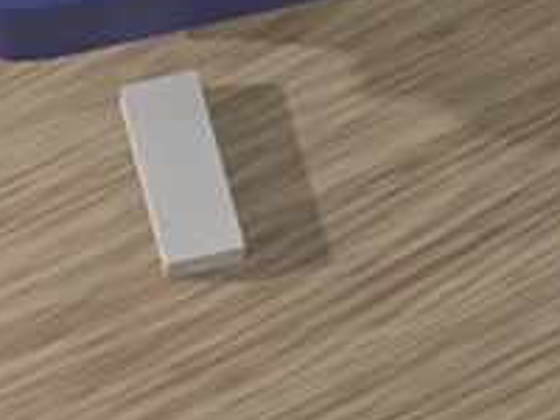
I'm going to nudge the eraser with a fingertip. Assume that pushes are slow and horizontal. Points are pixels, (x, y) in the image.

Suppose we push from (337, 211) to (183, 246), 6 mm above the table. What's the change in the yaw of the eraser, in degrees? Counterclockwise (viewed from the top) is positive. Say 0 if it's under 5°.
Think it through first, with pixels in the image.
In the image, it goes mostly left.
The center of mass is at (181, 173).
The push's line passes below the center of mass.
Pushing left, below the center of mass, turns it clockwise.
Answer: -37
